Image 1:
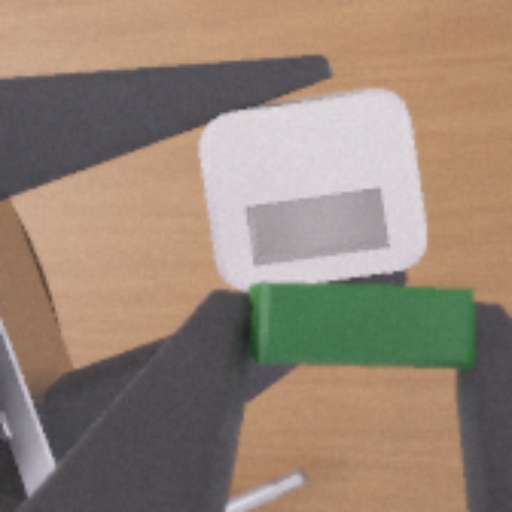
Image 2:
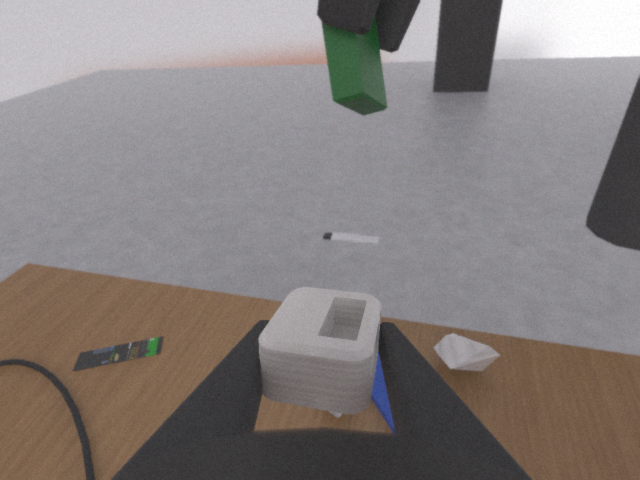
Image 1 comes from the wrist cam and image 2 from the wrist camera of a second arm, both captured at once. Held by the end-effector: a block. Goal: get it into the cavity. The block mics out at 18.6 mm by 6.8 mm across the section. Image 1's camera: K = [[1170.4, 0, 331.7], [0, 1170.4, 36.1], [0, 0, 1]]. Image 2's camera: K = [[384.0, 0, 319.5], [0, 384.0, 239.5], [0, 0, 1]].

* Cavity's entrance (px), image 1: (317,227)
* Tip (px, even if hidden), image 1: (331,321)
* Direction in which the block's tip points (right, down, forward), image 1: [-0.11, 0.22, 0.97]
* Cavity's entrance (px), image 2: (344,316)
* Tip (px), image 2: (362,107)
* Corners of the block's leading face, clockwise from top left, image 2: (337,103), (362,96), (384,110), (363,115)
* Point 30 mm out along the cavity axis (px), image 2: (347,204)
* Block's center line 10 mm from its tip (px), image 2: (356,62)
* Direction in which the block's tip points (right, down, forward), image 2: [0.15, 0.98, 0.09]
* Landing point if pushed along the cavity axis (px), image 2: (354,310)
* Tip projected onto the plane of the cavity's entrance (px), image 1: (343,237)
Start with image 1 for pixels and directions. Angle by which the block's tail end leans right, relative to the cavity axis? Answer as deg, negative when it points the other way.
+9
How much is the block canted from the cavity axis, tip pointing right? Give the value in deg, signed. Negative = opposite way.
-9
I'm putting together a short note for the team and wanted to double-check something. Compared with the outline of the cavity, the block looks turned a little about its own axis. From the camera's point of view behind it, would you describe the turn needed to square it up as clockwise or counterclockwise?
Counterclockwise
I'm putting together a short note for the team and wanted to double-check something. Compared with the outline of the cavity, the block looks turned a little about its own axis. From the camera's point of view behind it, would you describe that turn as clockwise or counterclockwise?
Clockwise
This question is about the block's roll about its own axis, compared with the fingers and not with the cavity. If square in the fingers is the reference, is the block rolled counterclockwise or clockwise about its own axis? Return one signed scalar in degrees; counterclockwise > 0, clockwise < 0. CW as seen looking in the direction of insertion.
+1
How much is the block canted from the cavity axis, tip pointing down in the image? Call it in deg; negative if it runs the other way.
+13
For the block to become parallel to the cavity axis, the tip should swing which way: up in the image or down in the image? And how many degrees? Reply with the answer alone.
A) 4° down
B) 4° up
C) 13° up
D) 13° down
C
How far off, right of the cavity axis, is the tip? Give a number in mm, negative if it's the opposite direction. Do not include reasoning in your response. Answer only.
+4
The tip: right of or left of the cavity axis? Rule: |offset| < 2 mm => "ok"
Right
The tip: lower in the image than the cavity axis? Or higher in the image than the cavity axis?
Lower
